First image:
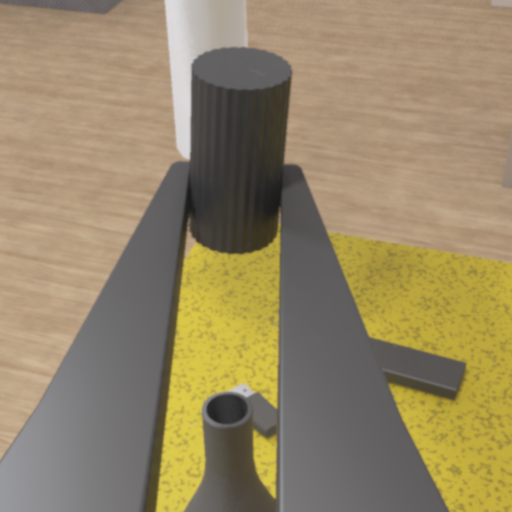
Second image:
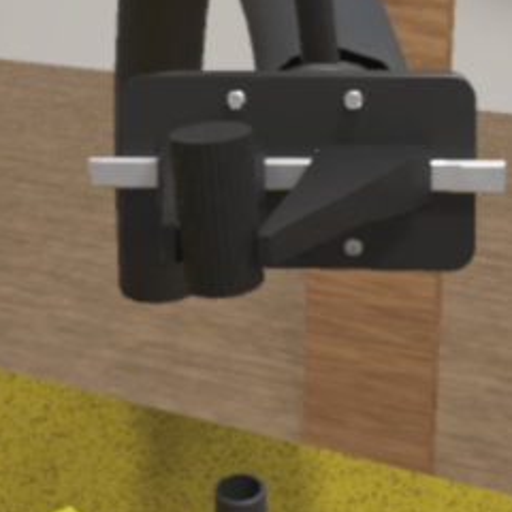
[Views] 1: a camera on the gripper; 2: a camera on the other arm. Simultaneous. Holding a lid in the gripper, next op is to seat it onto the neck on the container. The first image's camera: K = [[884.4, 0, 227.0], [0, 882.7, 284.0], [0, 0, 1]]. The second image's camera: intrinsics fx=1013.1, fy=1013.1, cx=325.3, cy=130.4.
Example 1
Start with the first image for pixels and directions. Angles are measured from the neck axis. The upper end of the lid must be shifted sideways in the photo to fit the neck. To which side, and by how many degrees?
Left, 4°
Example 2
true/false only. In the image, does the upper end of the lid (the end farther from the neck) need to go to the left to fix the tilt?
true
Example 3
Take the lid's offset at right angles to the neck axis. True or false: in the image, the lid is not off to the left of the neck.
True
